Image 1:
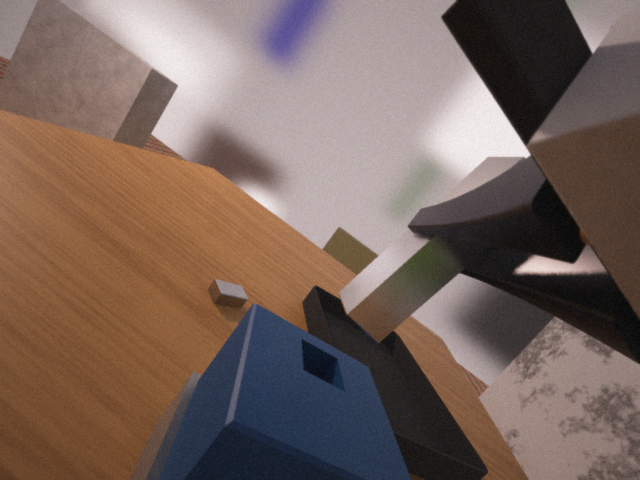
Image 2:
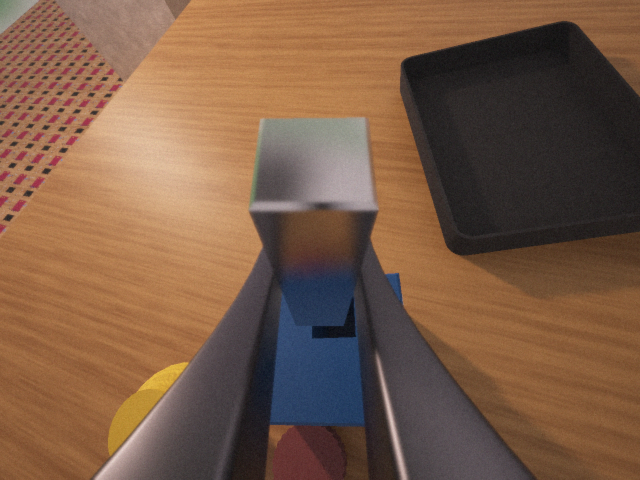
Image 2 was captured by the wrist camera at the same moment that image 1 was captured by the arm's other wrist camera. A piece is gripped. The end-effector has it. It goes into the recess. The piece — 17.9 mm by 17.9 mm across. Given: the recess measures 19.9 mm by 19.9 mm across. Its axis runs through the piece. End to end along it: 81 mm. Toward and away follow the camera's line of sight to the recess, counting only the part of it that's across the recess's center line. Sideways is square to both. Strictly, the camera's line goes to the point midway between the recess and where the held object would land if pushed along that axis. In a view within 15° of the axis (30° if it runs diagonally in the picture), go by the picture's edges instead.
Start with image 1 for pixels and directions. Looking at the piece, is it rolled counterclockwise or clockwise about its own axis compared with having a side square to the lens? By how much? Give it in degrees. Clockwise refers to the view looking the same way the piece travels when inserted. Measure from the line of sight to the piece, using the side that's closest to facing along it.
31° counterclockwise
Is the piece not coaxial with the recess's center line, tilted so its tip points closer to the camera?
yes
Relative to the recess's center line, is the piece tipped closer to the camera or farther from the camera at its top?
farther
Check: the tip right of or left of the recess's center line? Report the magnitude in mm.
0.9 mm left
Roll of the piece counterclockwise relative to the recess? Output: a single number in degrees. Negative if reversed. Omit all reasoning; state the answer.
0
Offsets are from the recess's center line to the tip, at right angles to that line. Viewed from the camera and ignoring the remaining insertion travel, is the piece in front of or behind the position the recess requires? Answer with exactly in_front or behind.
in_front
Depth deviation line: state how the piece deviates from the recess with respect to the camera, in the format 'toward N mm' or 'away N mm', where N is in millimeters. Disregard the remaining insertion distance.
toward 1.1 mm
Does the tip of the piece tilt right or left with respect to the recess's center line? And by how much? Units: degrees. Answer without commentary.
9° left
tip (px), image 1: [356, 317]
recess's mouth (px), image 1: [322, 363]
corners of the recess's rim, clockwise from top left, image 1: [301, 338], [337, 358], [345, 392], [303, 370]
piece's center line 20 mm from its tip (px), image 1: [393, 284]
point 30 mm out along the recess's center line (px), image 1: [366, 308]
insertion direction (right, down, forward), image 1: [-0.58, 0.80, 0.17]
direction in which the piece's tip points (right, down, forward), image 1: [-0.72, 0.68, 0.11]
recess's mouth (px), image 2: [333, 315]
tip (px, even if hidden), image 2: [319, 302]
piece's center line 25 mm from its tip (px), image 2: [318, 281]
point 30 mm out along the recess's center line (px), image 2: [320, 297]
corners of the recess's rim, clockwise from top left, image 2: [312, 295], [353, 293], [355, 337], [311, 338]
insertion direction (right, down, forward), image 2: [0.20, 0.45, 0.87]
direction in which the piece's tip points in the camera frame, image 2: [0.01, 0.46, 0.89]
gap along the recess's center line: 24.8 mm
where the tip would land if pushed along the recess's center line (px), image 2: [330, 316]
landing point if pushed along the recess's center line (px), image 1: [319, 363]
